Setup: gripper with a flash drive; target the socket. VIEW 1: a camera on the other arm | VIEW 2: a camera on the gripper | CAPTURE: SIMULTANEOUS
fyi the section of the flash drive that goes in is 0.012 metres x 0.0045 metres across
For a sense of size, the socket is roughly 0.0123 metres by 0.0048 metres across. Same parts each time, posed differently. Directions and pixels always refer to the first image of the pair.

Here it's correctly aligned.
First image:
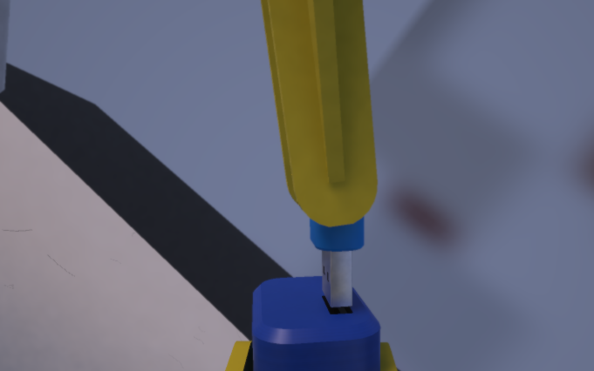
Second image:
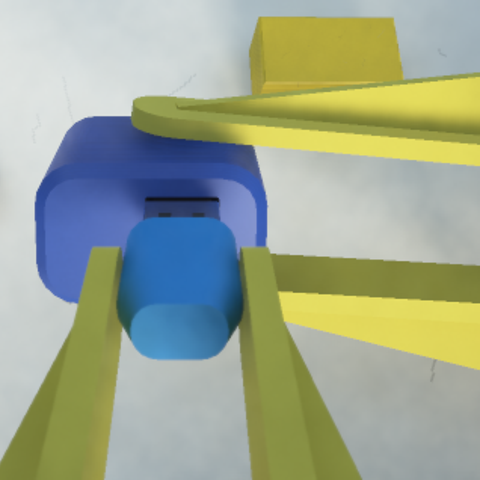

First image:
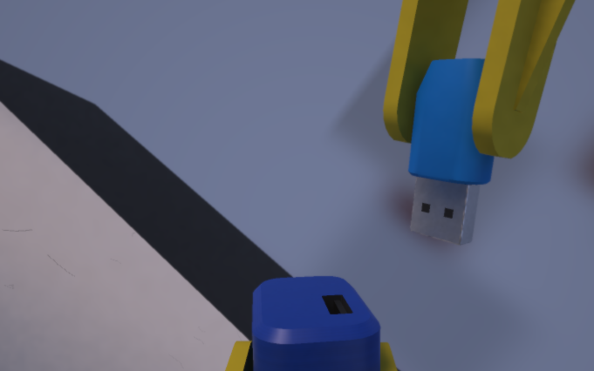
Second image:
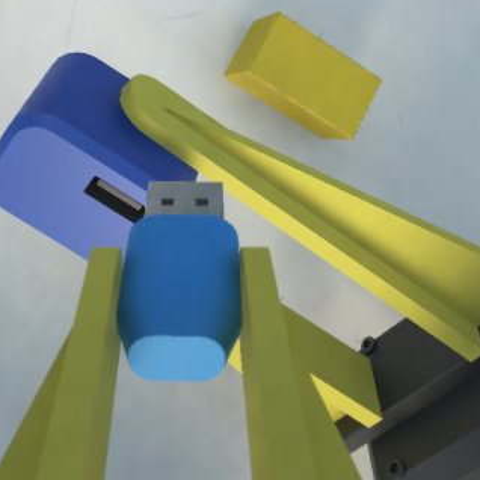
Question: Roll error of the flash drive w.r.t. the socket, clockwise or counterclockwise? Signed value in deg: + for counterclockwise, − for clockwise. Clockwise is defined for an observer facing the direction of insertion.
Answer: 34

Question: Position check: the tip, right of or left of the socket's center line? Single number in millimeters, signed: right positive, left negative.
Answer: 21

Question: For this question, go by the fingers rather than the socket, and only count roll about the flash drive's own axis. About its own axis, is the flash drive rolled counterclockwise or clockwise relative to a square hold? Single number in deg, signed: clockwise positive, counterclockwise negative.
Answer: -1

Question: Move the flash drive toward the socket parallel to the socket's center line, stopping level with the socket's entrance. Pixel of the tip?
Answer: [437, 307]

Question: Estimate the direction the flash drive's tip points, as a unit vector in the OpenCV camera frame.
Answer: [-0.06, 0.97, 0.23]
